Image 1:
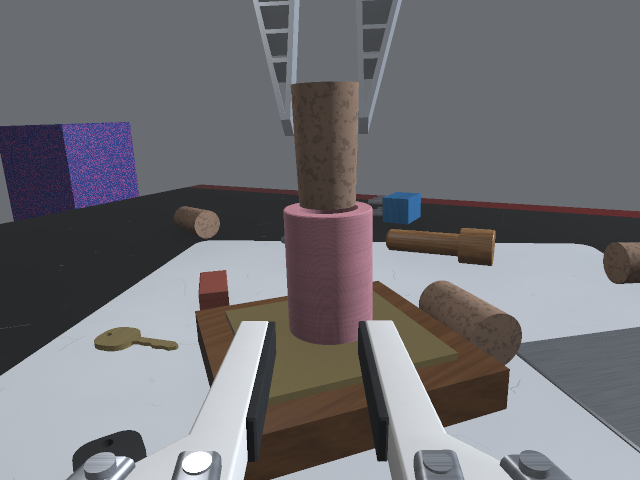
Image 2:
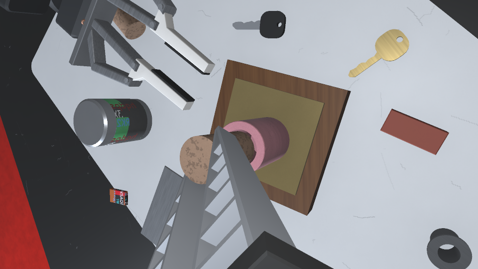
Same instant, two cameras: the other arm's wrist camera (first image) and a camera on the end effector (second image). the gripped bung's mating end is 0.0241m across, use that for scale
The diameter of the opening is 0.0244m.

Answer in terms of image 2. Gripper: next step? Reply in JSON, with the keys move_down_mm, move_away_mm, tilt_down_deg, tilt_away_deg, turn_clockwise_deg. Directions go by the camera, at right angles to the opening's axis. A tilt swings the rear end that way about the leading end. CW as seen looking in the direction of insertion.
{"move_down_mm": 0.0, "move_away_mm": 0.0, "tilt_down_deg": 0, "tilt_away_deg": 0, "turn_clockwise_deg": 0}
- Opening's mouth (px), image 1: (327, 207)
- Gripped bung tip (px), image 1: (327, 204)
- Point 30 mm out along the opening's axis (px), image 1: (325, 130)
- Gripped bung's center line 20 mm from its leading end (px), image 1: (326, 153)
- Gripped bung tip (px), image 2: (238, 148)
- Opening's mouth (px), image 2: (239, 148)
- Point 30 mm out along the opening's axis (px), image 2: (216, 155)
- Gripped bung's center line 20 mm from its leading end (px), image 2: (223, 152)
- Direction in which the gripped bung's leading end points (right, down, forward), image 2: [0.45, -0.10, 0.89]
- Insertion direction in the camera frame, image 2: [0.45, -0.09, 0.89]
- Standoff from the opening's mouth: 1.3 mm
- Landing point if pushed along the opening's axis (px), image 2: (239, 148)
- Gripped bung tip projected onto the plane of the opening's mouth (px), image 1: (327, 207)
